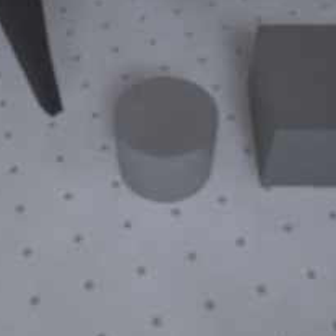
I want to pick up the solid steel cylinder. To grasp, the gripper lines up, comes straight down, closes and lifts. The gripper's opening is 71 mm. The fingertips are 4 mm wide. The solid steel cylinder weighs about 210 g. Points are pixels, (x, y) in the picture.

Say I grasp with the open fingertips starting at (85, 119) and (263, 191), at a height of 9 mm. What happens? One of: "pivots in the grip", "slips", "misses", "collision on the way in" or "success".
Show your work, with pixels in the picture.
Way in: clear.
The fingers overlap it by 19 mm from their tips.
Width at the pads: 34 mm
Once gripped, the pads press on it head-on.
Weight: about 210 g
Center of mass: (165, 139), 1 mm horizontally from the middle of where it's gripped
The pads can hold that.
Answer: success
